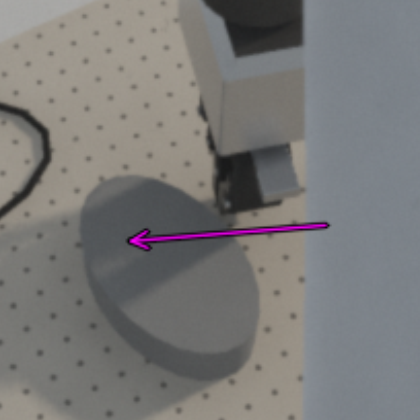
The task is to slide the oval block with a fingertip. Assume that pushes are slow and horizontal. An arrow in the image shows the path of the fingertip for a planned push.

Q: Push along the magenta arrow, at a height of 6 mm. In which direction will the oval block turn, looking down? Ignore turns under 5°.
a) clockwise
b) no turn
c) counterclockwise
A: c
